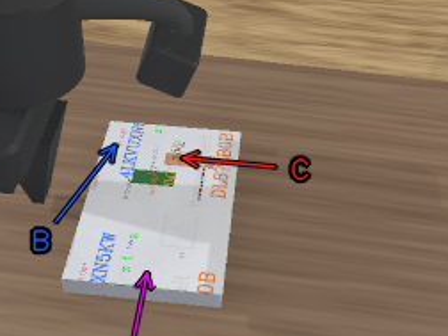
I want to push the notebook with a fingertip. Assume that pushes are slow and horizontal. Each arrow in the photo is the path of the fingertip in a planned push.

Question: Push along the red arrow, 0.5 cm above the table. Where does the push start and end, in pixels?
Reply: From [274, 166] to [183, 158]

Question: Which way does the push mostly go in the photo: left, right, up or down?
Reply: left

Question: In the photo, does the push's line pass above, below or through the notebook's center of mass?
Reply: Above it

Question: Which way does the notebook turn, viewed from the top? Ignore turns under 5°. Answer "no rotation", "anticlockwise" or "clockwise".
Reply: anticlockwise
